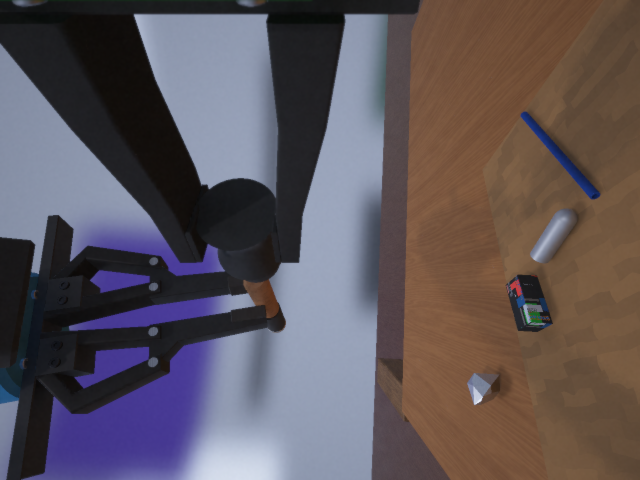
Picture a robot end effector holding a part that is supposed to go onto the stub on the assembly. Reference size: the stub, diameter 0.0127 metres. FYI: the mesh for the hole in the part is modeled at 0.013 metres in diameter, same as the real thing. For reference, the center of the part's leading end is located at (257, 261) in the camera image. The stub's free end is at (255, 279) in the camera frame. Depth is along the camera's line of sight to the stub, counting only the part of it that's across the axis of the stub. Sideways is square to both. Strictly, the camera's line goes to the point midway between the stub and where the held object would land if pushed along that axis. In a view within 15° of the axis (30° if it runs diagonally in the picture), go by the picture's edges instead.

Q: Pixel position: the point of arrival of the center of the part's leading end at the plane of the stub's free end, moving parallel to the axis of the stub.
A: (265, 279)
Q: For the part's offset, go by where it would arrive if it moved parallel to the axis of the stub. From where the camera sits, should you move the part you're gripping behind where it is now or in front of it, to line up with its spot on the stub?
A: Behind
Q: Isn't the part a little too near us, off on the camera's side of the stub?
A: Yes
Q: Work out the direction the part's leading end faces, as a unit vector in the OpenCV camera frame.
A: [0.00, 0.43, 0.90]
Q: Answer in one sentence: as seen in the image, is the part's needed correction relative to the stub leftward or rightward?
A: Its needed correction is leftward.
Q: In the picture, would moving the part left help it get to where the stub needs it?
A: Yes
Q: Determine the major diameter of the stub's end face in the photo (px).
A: 18 px
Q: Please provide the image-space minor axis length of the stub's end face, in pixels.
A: 16 px
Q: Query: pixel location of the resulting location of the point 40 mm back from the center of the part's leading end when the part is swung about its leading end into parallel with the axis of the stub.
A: (238, 214)
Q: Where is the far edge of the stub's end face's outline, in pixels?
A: (252, 272)
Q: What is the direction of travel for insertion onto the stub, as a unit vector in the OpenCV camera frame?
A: [0.00, 0.45, 0.90]
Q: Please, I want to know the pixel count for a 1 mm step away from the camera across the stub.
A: 1.8
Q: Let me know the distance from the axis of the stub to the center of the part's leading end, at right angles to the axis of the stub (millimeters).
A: 5 mm
